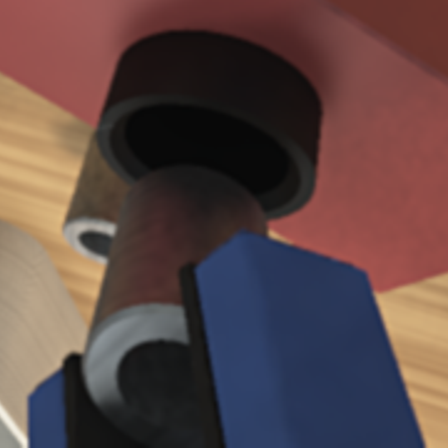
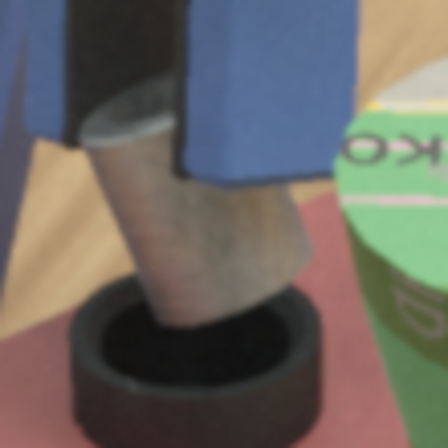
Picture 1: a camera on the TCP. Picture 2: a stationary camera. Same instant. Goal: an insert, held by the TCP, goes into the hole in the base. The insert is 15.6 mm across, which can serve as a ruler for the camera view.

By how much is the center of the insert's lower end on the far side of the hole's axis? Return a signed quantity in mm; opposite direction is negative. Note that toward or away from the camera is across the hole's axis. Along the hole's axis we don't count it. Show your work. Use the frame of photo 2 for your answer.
Photo 2: leading end at (234, 281), hole at (195, 328)
Photo 1: leading end at (193, 230), hole at (202, 162)
Let g be the gap along the axis, d the offset away from photo 2's camera, and s the offset to the right in photo 2
s ≈ 3.7 mm
In photo 2 it looks 4.1 mm out along the axis: 0.85 g + 0.53 d = 4.1
In photo 1 it looks 0.5 mm across the axis (right is positive): 0.92 d + 0.39 s = 0.5
Solving: g = 5.5 mm, d = -1.0 mm
=> -1.0
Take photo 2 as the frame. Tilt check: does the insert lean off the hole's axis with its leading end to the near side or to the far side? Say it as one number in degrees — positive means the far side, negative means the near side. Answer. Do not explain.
-12
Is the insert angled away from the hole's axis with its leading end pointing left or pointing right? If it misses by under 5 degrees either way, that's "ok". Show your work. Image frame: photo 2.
Leading end at (234, 281)
10 mm back along its center line: (193, 183)
If it were straight, that would be at (232, 185)
The difference has a component of 39.8 px left
At about 11.17 px/mm, that's 39.8 / 11.17 = 3.6 mm
Its rear end leans asin(3.6 / 10) = 21° that way, so its leading end points right
=> right
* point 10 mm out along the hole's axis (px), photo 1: (183, 255)
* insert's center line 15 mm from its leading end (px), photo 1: (176, 351)
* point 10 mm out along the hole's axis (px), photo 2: (192, 234)
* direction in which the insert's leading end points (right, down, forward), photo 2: [0.39, 0.81, 0.43]
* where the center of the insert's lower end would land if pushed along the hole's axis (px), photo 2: (235, 333)
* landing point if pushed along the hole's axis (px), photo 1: (202, 181)
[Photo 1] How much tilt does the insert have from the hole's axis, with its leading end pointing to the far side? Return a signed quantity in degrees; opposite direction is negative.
24
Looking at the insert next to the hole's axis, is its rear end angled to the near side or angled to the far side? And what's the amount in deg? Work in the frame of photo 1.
near side, 24 degrees
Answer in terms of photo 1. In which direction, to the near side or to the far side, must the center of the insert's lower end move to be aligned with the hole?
near side
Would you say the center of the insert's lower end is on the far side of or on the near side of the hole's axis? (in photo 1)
far side
